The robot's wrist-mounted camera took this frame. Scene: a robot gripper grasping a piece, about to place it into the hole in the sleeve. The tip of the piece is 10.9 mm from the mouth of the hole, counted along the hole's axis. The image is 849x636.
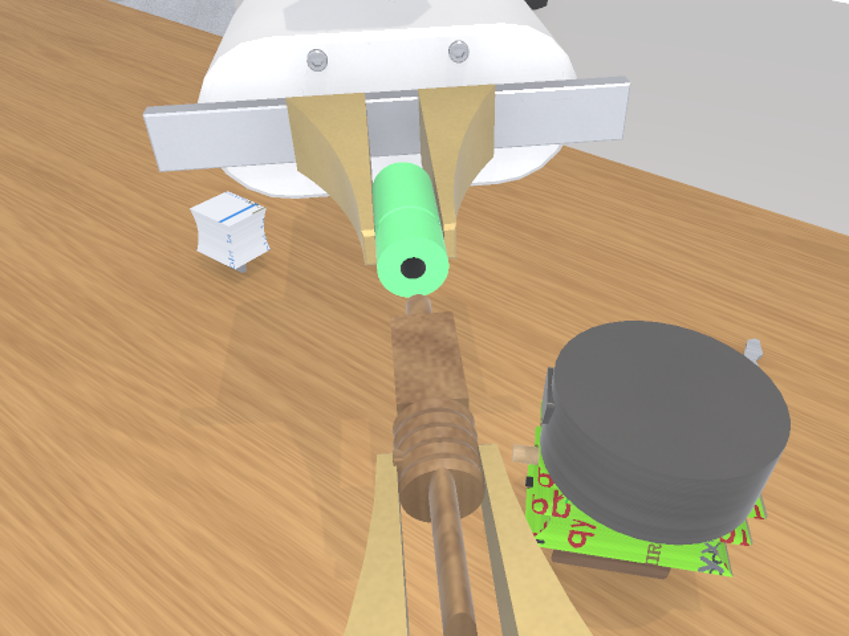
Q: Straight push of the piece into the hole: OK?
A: Yes. It's lined up and straight, so guide it straight in.
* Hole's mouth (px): (413, 268)
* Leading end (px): (418, 304)
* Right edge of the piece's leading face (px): (430, 302)
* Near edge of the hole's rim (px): (411, 257)
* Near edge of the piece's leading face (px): (416, 293)
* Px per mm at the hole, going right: 5.6
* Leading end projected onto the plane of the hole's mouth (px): (413, 268)
